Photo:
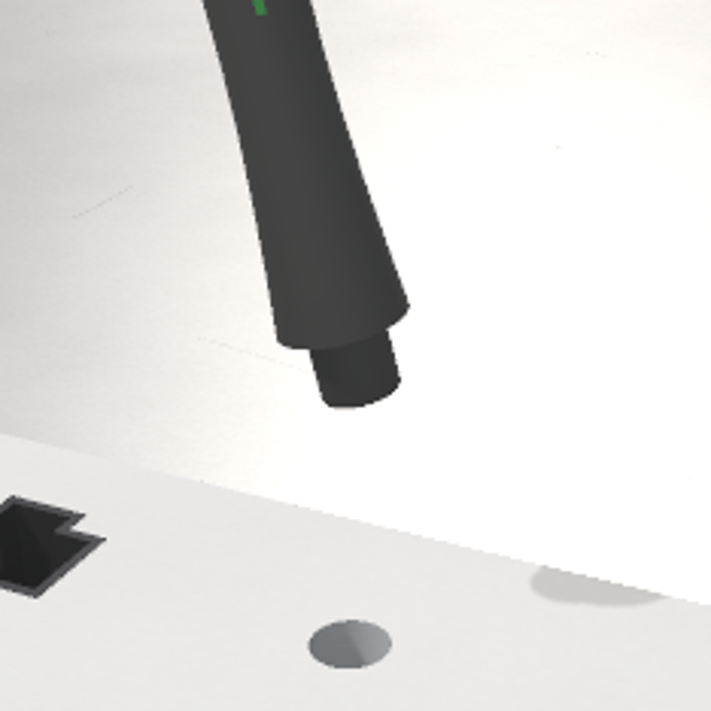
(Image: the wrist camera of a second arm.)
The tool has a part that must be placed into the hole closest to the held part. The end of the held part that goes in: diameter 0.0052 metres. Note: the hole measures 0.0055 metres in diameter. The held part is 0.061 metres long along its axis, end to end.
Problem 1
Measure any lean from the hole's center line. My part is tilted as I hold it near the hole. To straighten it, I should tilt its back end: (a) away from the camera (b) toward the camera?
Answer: b

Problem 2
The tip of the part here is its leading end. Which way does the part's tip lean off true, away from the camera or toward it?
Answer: Toward

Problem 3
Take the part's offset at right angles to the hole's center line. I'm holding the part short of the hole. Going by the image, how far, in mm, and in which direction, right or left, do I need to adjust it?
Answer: 1.3 mm, left

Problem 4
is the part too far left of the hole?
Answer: no

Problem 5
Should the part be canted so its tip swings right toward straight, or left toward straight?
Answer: Left

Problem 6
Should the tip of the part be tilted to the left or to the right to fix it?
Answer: The tip should be tilted to the left.

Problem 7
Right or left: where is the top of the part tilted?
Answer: left

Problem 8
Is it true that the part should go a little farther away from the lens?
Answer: No

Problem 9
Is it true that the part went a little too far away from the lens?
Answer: Yes

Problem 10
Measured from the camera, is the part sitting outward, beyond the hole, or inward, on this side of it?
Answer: Outward
